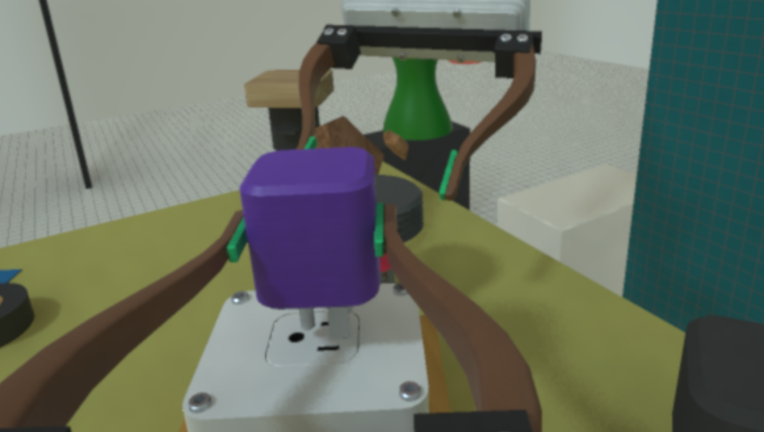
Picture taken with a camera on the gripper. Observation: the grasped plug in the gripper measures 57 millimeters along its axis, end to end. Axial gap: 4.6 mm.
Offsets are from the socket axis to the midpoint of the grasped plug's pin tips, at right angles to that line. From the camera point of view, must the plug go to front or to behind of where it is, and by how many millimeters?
To behind, 1.5 mm
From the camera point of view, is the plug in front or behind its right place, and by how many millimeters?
In front, 1.5 mm
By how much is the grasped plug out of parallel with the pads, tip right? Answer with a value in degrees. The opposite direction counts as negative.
0
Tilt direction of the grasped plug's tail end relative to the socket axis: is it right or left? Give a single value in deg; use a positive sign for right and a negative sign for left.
0
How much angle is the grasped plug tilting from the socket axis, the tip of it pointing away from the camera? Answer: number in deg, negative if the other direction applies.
1
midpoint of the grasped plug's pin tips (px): x=326, y=325
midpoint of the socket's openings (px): x=314, y=336
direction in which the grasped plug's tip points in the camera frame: [0.05, 0.93, 0.36]
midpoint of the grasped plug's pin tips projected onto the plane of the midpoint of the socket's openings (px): x=327, y=337
